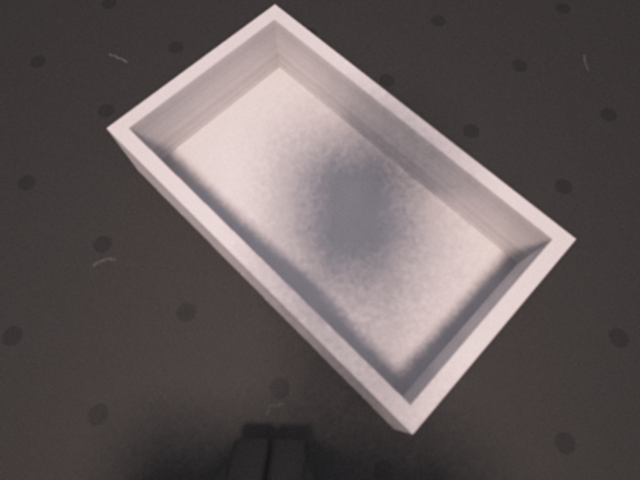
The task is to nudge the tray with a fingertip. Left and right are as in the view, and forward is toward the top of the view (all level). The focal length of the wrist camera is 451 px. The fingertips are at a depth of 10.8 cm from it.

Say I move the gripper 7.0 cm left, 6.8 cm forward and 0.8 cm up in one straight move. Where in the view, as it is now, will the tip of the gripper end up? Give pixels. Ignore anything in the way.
(23, 188)

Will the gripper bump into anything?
No.

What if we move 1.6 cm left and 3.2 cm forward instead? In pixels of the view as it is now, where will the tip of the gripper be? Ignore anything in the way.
(216, 326)
